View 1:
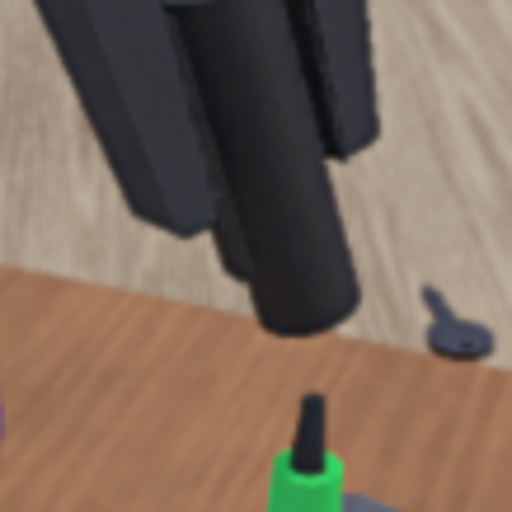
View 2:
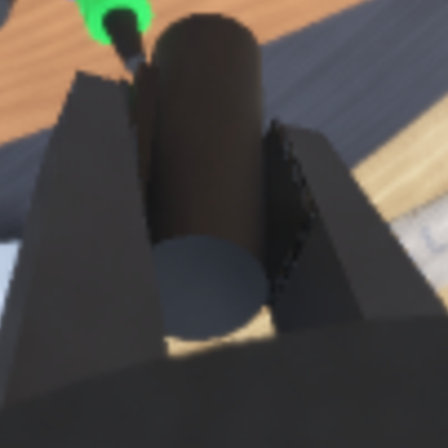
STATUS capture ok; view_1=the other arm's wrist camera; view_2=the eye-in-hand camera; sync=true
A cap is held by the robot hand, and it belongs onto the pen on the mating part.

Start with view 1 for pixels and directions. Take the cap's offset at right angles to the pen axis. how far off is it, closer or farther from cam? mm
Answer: farther, 9.8 mm
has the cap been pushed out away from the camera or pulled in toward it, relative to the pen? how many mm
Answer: pushed out away from the camera, 9.8 mm
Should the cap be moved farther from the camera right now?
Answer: No
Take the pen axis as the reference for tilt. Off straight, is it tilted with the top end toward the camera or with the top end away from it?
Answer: Top toward
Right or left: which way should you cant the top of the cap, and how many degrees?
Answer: Right, 18.0 degrees
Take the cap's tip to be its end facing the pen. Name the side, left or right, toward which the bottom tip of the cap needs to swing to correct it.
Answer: left
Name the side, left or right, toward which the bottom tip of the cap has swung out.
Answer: right
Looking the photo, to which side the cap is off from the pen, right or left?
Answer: Left
